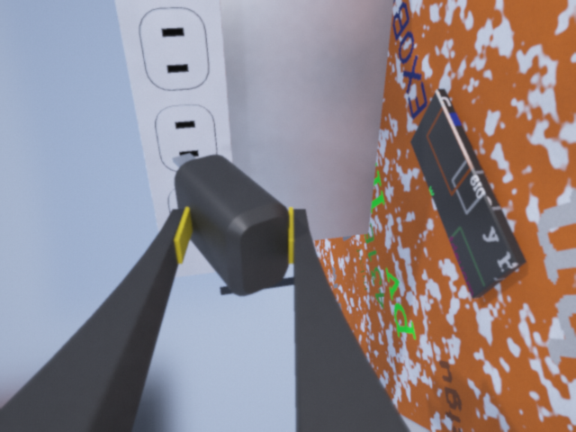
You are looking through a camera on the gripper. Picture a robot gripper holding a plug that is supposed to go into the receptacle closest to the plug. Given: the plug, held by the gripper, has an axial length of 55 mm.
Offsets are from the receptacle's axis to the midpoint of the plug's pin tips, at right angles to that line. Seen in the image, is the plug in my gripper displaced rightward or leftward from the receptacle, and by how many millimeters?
Leftward, 1.9 mm
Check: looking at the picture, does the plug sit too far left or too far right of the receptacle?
Too far left
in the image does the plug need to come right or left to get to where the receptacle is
right
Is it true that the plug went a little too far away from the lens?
No
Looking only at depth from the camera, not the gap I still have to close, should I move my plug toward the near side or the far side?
Toward the far side.
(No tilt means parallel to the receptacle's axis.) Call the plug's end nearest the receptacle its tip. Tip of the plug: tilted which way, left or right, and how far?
21° to the left
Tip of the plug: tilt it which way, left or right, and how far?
21° to the right
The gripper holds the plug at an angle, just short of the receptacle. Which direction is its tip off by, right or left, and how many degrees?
Left, 21 degrees
